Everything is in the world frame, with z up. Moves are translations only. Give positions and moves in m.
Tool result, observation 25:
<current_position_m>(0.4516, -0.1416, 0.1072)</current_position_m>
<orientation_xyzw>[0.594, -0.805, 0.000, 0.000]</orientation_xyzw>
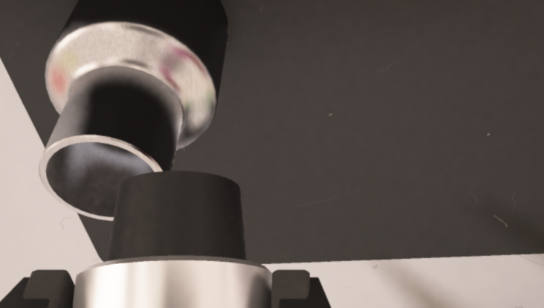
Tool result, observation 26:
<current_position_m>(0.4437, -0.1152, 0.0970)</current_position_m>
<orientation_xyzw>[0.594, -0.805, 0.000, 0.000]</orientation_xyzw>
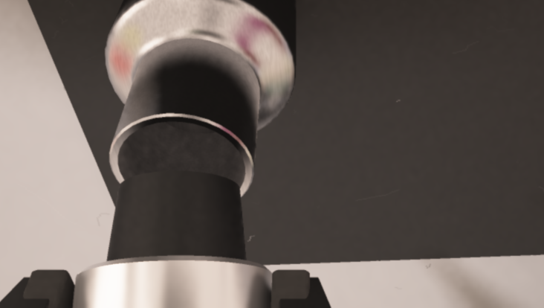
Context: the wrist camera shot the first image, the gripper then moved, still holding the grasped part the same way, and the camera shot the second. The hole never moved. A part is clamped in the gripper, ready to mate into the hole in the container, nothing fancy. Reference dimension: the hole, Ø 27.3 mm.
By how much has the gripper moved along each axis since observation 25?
(-0.0079, 0.0264, -0.0102)
